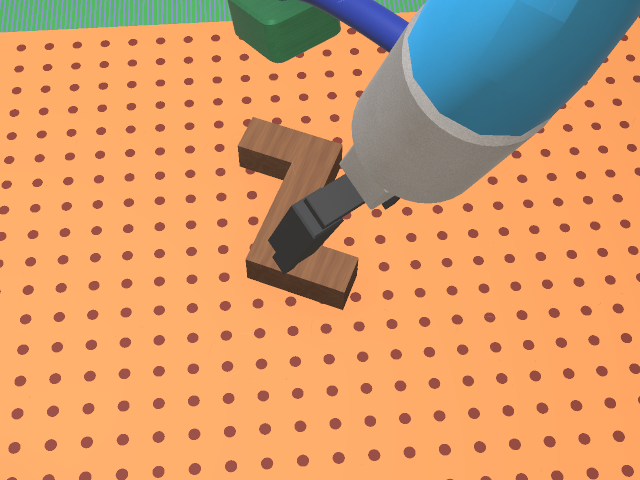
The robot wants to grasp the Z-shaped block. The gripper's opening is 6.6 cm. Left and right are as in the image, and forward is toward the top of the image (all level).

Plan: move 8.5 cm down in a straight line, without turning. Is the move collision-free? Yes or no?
Yes
